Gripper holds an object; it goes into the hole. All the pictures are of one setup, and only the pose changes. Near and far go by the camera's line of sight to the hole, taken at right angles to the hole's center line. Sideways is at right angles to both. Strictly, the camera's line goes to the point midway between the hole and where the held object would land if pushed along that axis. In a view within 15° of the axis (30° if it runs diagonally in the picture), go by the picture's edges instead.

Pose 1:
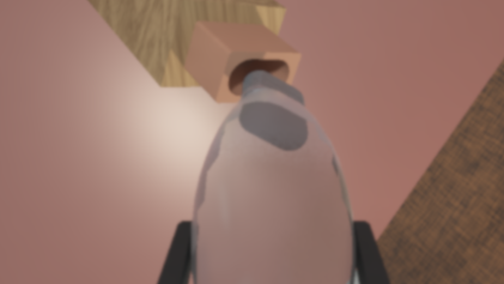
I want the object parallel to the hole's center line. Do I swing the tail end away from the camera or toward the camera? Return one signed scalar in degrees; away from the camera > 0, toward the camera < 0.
31

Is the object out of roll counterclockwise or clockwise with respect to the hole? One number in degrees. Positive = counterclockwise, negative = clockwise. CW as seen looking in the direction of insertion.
-14

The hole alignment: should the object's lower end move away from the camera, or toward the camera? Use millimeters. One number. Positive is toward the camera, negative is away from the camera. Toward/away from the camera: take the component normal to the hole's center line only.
2
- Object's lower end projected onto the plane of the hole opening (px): [262, 82]

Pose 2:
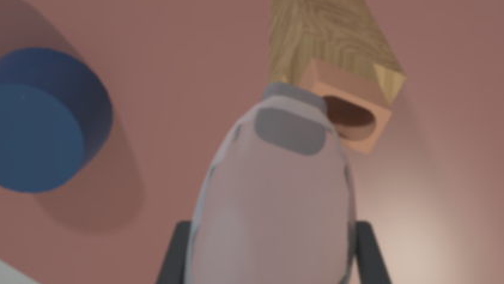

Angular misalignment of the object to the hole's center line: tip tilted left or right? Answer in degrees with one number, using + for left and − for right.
-5

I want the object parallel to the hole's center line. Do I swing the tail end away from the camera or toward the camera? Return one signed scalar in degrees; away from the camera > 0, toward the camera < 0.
3

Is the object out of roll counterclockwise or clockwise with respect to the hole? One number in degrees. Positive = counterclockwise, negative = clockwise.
4

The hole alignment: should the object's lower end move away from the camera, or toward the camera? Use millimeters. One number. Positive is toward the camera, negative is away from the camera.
-9
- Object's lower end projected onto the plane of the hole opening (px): [294, 90]

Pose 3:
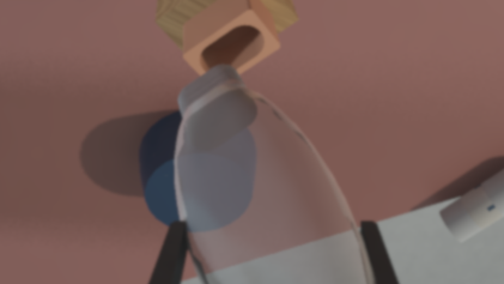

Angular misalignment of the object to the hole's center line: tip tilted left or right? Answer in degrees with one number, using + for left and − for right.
10

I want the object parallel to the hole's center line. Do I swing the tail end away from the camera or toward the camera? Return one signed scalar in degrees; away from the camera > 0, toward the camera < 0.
7

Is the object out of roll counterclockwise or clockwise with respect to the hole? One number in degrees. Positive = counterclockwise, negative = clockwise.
-5

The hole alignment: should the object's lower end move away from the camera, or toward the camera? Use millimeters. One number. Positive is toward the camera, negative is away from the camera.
1
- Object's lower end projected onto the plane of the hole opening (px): [206, 57]

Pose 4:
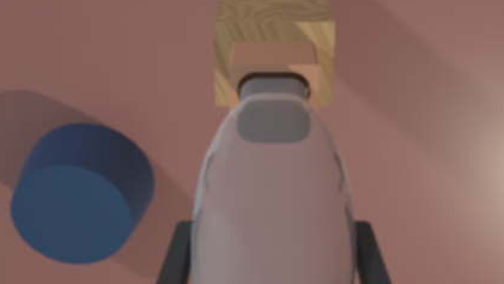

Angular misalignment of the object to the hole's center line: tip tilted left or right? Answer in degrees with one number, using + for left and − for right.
0

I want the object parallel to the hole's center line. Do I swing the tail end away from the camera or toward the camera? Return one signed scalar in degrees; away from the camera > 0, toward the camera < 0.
0

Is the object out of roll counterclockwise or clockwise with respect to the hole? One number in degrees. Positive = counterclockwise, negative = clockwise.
0

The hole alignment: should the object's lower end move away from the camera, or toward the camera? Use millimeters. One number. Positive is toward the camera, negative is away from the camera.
0
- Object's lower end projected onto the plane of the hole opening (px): [273, 91]

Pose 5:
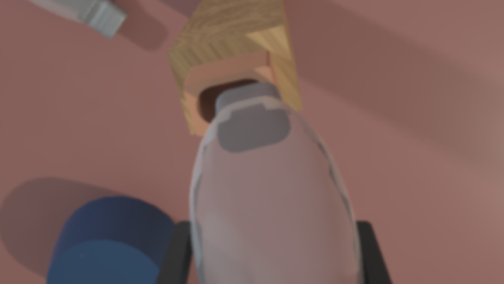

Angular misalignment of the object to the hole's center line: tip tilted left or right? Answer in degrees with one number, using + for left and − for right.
7

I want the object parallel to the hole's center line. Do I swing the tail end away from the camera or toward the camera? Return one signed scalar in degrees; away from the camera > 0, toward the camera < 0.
-3

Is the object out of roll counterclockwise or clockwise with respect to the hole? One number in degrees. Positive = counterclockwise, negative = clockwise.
-1

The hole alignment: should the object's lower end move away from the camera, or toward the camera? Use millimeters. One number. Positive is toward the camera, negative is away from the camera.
-1
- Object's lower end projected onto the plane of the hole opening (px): [248, 98]

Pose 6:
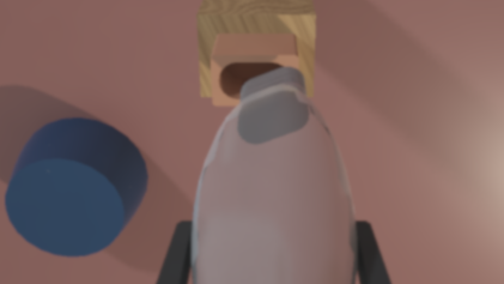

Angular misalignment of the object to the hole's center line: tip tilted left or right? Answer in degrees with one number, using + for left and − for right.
0

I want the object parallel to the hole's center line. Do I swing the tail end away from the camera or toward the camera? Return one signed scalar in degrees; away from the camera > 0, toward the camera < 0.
-2

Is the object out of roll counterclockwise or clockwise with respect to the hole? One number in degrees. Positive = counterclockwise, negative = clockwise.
23

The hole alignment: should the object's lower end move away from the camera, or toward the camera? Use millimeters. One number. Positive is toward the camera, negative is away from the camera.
-1
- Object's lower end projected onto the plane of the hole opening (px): [272, 76]

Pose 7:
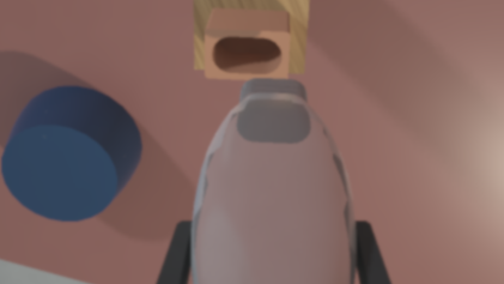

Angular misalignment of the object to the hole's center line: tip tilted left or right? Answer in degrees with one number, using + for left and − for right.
1

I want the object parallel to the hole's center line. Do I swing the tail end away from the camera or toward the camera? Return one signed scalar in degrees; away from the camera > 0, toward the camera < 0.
2

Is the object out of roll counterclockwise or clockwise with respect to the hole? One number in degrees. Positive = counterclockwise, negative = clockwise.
0

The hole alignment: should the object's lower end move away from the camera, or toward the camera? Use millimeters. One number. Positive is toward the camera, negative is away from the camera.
3
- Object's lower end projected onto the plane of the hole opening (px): [274, 71]

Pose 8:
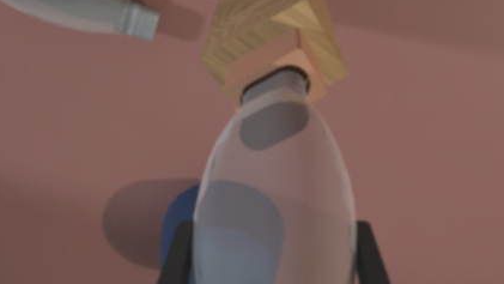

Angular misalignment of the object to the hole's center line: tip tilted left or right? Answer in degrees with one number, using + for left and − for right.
0

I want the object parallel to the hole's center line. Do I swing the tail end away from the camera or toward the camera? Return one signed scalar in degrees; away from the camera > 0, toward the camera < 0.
0

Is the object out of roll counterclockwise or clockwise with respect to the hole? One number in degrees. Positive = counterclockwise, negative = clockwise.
0

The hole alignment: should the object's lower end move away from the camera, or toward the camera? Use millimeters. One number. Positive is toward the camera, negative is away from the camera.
0
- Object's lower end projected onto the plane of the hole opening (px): [273, 91]
